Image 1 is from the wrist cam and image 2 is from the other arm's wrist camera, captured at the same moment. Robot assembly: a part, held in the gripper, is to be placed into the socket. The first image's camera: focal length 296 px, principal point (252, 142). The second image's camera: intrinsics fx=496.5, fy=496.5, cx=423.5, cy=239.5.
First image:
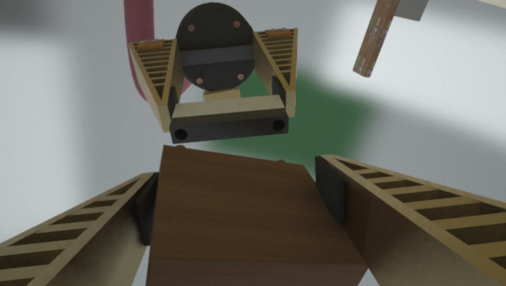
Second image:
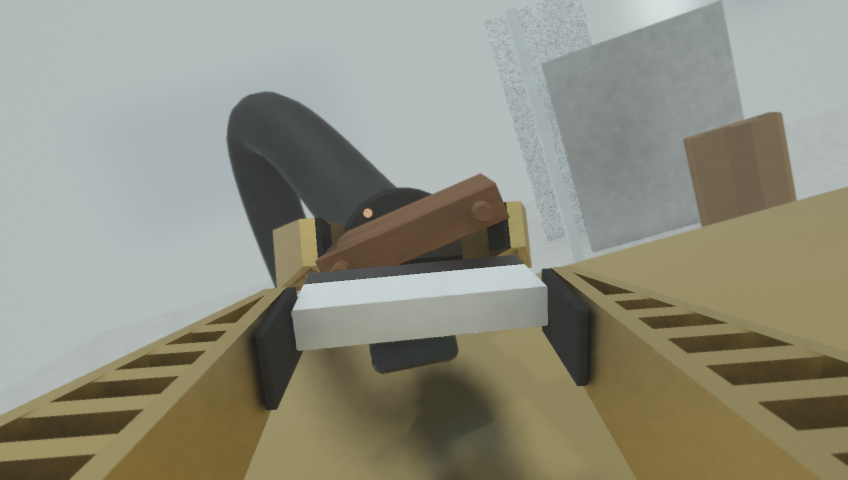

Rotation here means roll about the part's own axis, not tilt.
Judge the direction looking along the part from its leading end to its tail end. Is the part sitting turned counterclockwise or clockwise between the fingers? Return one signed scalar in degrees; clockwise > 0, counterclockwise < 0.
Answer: -19.6
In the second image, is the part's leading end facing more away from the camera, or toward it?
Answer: toward
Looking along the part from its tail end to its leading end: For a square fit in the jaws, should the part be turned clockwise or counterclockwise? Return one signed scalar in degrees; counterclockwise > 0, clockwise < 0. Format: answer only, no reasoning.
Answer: +19.6
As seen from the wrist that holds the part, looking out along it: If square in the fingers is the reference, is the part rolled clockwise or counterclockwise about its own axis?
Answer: clockwise
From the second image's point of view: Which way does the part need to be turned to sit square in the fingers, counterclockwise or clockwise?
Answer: clockwise
